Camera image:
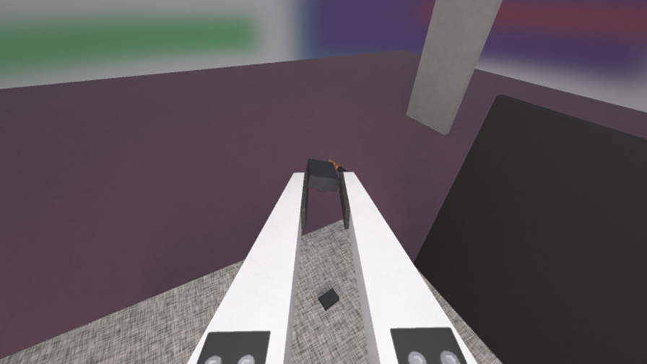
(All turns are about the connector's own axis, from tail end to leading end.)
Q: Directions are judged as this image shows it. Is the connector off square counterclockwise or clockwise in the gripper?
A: Clockwise
